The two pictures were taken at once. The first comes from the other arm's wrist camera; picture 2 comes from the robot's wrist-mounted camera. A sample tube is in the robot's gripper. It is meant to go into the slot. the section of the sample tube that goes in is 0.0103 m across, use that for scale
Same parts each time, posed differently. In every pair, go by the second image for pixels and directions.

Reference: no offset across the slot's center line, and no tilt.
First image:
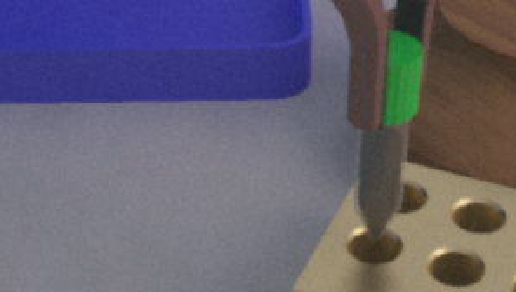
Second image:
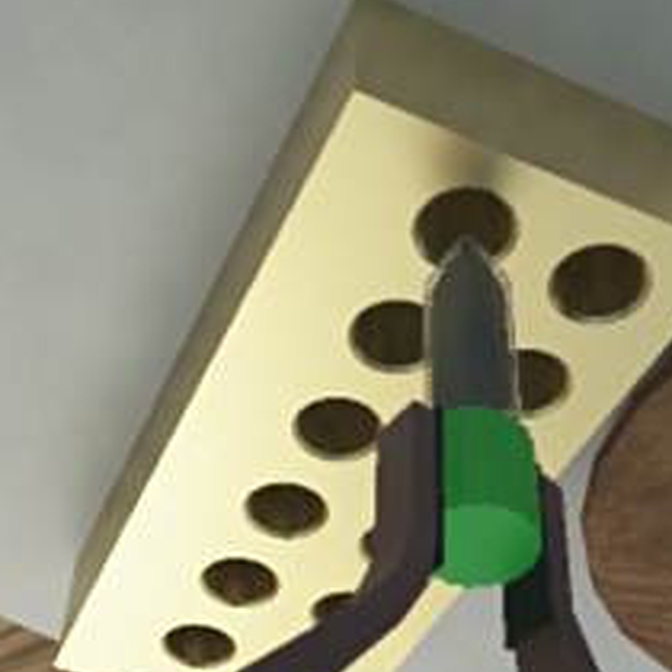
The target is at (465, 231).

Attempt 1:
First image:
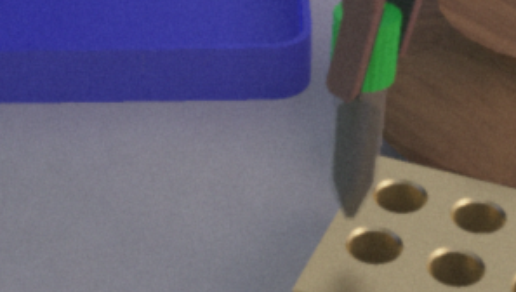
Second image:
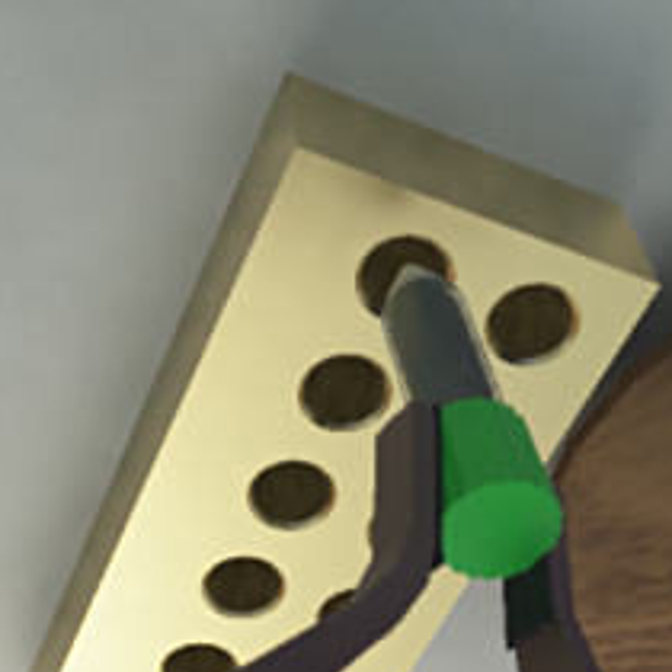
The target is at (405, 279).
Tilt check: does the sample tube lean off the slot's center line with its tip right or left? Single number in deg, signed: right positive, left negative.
-3

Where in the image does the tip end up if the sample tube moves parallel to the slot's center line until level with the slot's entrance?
(401, 238)

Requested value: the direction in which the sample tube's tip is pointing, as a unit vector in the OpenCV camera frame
[-0.15, -0.67, 0.73]

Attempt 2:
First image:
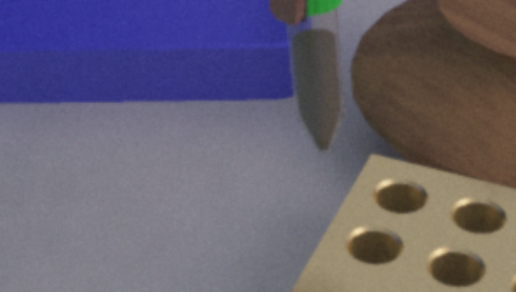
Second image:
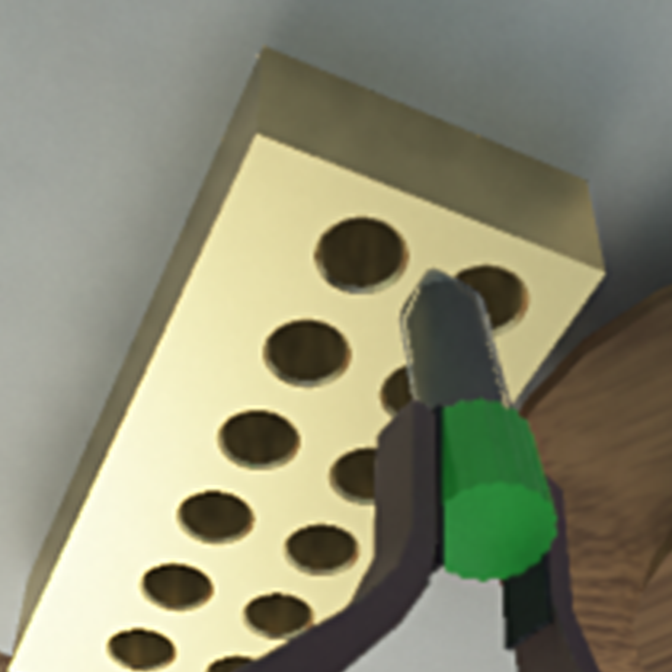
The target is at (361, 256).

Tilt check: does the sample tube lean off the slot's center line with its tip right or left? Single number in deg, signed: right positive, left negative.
-5

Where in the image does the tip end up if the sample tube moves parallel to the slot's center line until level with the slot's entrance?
(427, 185)

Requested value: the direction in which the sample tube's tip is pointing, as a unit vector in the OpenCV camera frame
[-0.08, -0.66, 0.75]

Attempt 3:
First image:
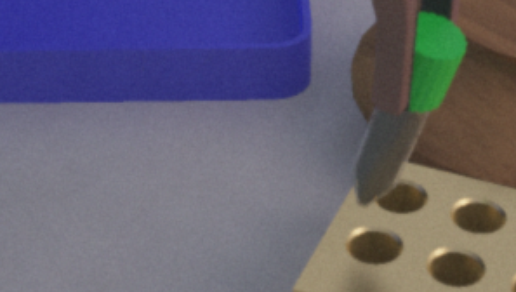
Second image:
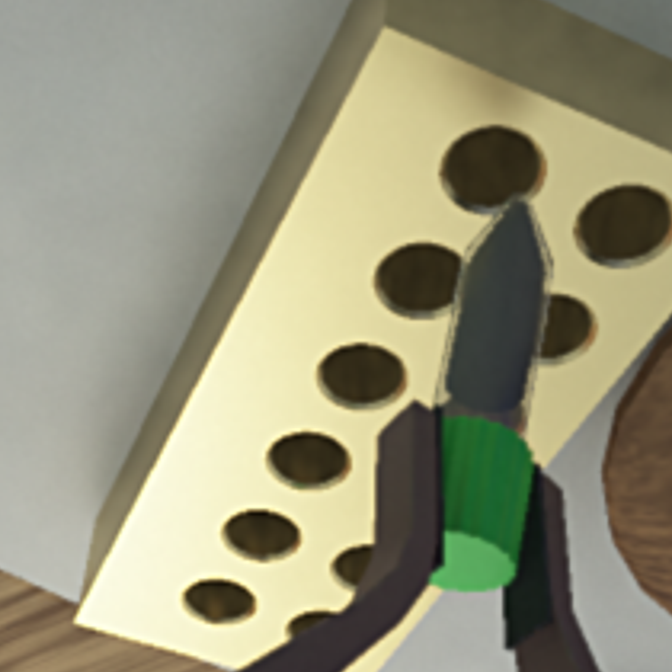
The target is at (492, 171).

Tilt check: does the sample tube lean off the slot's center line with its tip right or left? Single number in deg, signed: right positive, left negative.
11

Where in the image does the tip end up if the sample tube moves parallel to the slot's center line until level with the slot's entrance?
(516, 151)

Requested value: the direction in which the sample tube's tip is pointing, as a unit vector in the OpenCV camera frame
[0.20, -0.87, 0.46]

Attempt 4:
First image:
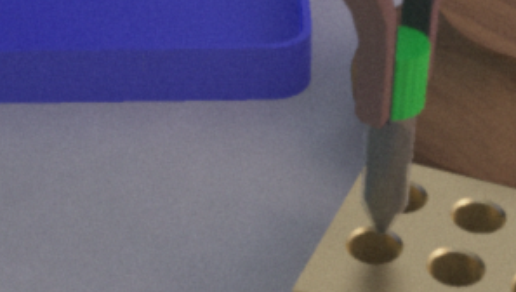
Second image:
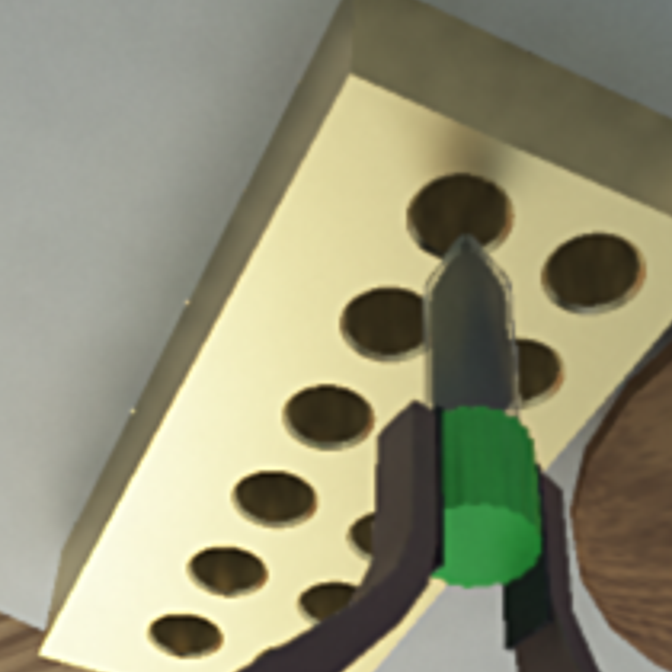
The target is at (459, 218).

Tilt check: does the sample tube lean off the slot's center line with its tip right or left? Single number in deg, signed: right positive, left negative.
0

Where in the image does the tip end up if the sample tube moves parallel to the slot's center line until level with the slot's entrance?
(465, 228)

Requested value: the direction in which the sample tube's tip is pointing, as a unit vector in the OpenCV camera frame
[0.03, -0.76, 0.65]
